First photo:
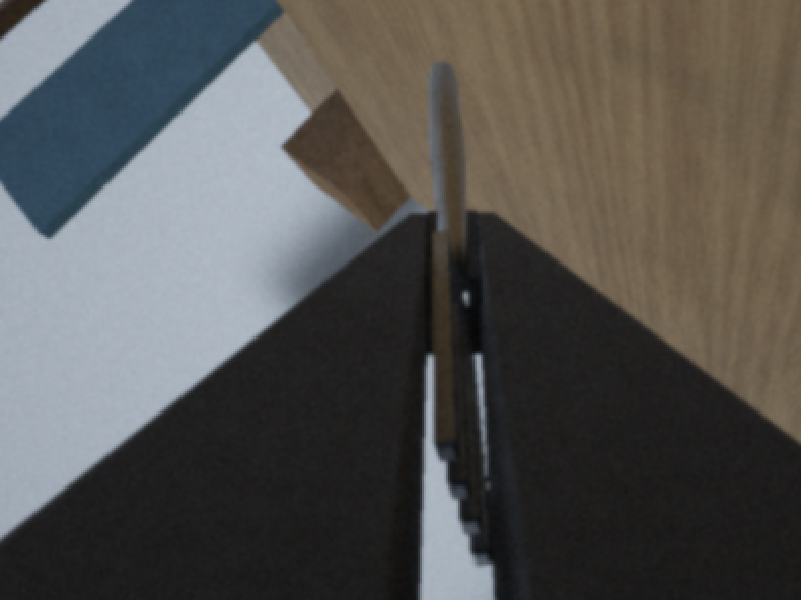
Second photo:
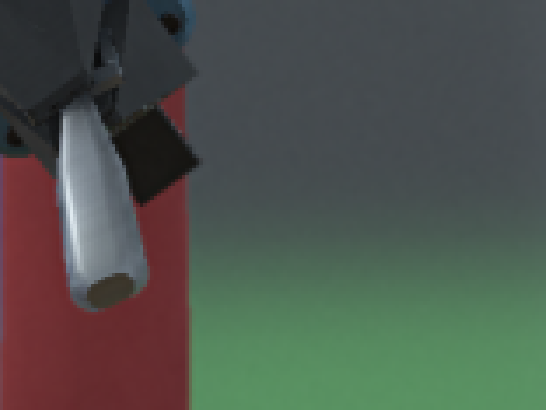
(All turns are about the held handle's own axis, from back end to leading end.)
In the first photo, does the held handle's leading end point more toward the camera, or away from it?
Away

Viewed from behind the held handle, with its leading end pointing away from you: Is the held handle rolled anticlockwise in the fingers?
Yes
